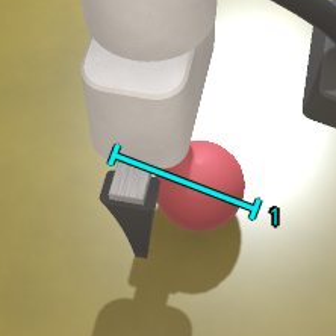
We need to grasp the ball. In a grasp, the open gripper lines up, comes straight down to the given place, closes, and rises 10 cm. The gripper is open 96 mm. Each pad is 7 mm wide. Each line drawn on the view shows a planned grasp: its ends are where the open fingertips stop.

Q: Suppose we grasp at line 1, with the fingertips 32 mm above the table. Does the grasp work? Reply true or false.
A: true
